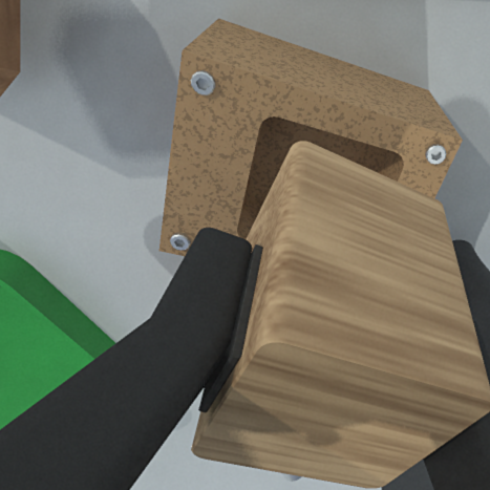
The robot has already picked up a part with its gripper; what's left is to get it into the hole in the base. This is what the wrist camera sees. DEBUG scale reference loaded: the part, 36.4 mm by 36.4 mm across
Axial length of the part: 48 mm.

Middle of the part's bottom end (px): (338, 231)
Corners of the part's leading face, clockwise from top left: (296, 135), (448, 204), (369, 301), (237, 256)
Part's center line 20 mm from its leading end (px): (337, 295)
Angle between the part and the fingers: 0.0 degrees
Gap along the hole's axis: 22.3 mm
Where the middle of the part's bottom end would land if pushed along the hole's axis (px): (335, 187)
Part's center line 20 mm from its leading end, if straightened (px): (342, 286)

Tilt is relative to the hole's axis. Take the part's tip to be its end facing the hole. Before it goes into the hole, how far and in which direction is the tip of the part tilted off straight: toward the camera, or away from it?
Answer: 7.5° toward the camera

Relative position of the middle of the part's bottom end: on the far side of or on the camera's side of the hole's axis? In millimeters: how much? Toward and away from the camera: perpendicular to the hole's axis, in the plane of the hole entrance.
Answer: 3.7 mm to the camera's side

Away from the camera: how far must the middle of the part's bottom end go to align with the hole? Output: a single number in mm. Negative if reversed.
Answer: 3.7

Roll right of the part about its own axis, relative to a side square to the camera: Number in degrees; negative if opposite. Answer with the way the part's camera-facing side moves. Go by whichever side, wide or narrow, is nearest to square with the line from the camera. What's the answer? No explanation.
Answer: 25.6

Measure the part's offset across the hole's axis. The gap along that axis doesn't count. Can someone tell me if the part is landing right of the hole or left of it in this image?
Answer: It's landing right of it.

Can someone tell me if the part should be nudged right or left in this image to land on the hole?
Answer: It should be nudged left.

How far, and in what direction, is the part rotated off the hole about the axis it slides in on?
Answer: 9.1 degrees clockwise

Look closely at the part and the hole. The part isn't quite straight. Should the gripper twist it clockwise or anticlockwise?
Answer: anticlockwise

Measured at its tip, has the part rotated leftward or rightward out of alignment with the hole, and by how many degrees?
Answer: Rightward, 2.7°

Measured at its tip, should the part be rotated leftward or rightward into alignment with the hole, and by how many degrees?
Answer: Leftward, 2.7°
